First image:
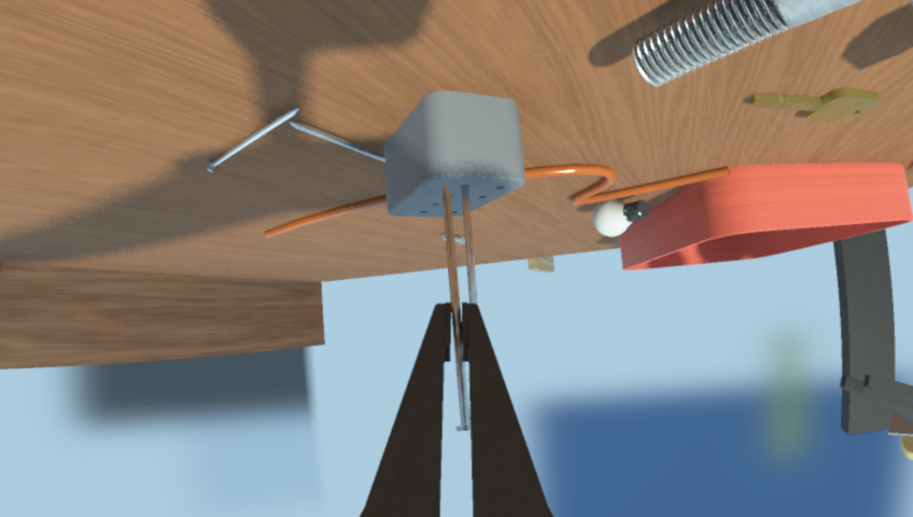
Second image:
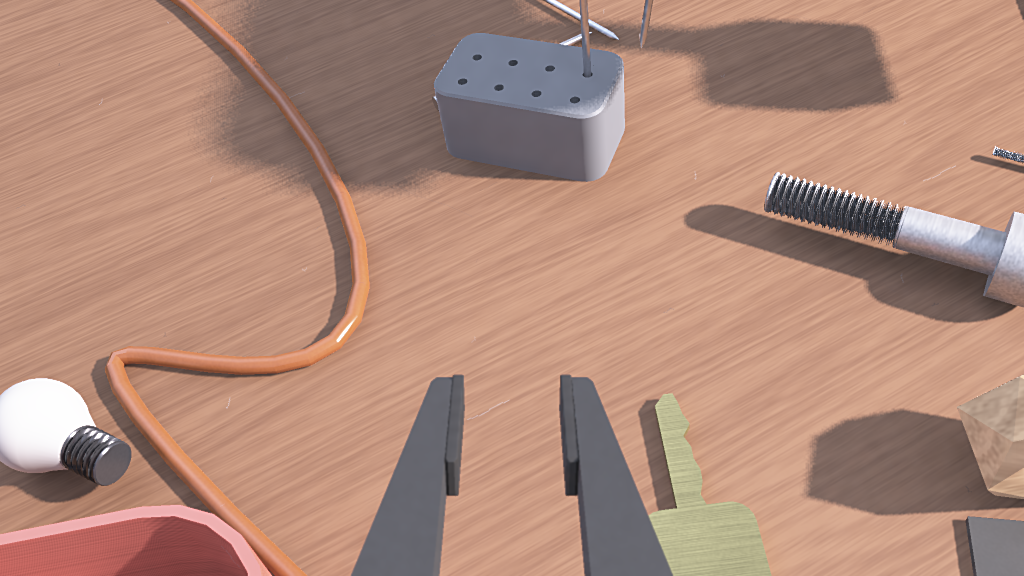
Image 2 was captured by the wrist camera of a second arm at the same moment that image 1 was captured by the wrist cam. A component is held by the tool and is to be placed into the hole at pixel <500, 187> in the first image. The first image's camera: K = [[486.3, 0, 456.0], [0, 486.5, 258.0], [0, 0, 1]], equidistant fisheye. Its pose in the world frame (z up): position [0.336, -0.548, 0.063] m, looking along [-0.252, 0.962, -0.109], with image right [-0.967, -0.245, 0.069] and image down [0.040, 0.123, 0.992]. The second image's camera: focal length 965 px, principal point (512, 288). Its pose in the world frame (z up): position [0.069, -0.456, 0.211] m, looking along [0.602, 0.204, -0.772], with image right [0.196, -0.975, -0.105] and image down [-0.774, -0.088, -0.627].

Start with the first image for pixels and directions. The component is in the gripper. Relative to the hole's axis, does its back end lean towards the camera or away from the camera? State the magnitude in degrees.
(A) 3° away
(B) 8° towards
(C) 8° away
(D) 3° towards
B

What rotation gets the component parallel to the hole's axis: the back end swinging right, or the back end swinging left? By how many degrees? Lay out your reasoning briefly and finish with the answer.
Tip at (445, 182)
50 mm back along its center line: (461, 378)
If it were straight, that would be at (458, 376)
The difference has a component of 4.5 px right
At about 4.06 px/mm, that's 4.5 / 4.06 = 1.1 mm
Its back end leans asin(1.1 / 50) = 1° that way, so its tip points left
Answer: Left, 1°

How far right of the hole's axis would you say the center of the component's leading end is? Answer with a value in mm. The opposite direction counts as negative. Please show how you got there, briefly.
Tip at (445, 182), hole at (500, 187)
Gap along the axis ≈ 3.2 mm
Pushed straight in, it lands at (444, 171)
Its miss has a component of 53.7 px left
Scale that way ≈ 3.51 px/mm
Offset = 53.7 / 3.51 = 15.3 mm
Answer: -15.3

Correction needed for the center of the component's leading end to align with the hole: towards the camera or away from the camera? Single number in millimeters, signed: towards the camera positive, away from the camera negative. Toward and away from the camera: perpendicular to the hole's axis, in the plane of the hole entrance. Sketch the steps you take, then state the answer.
The first image: tip at (445, 182), hole at (500, 187)
The second image: tip at (641, 47), hole at (574, 99)
Let g be the gap along the axis, d the offset away from the first image's camera, and s the offset to the right in the first image
s ≈ -15.3 mm
In the first image it looks -2.6 mm out along the axis: 0.97 g + 0.24 d + 0.01 s = -2.6
In the second image it looks 20.8 mm across the axis (right is positive): -0.99 d + 0.1 s = 20.8
Solving: g = 3.1 mm, d = -22.6 mm
Answer: -22.6
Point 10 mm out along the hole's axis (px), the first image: (502, 219)
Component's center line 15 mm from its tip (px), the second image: (648, 4)
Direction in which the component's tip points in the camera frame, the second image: [-0.03, 0.62, 0.78]
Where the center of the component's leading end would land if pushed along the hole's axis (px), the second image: (641, 56)
